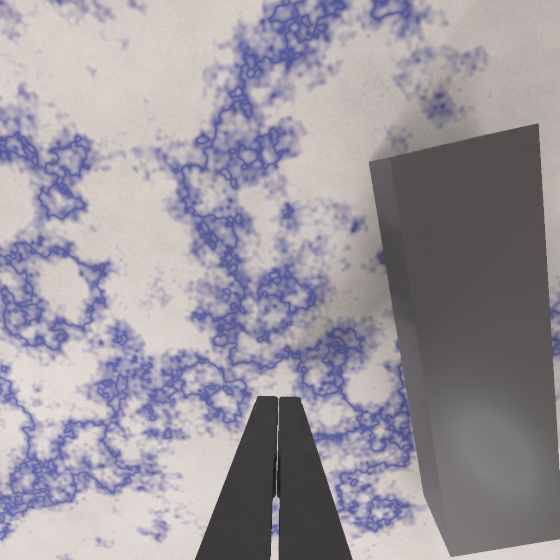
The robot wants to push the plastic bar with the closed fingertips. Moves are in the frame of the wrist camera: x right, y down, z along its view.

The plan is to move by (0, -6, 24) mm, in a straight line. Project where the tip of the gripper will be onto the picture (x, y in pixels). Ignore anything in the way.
(279, 375)

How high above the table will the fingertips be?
-9 mm

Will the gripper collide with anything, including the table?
Yes
